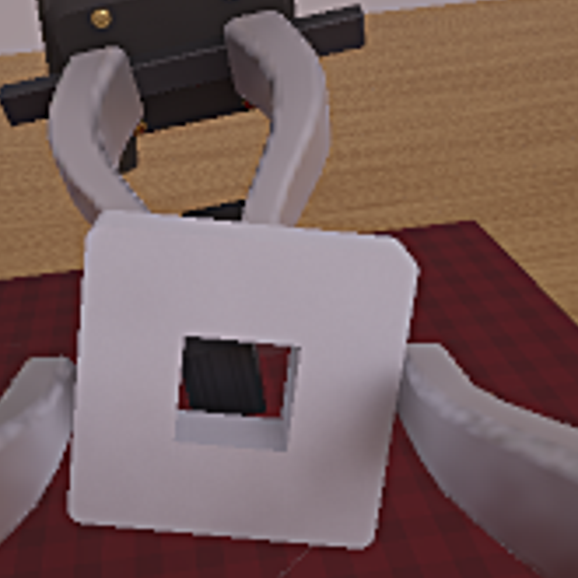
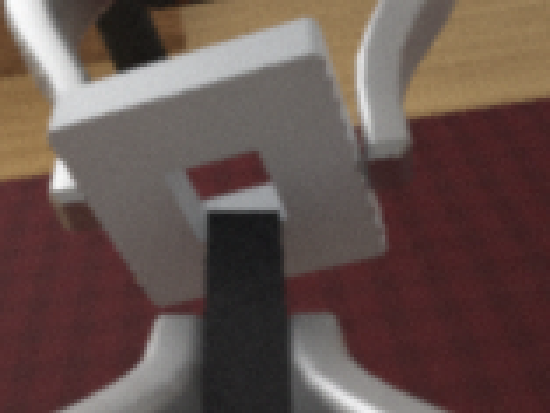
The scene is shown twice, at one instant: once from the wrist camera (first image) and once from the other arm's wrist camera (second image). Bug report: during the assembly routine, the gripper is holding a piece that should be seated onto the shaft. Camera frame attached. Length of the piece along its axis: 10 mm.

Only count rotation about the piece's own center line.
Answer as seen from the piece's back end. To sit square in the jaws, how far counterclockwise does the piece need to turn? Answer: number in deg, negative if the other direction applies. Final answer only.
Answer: 8

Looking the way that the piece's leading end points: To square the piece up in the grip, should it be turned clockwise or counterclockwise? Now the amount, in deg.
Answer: Counterclockwise, 8°

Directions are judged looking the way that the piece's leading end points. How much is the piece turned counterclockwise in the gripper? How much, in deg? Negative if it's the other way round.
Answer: -8
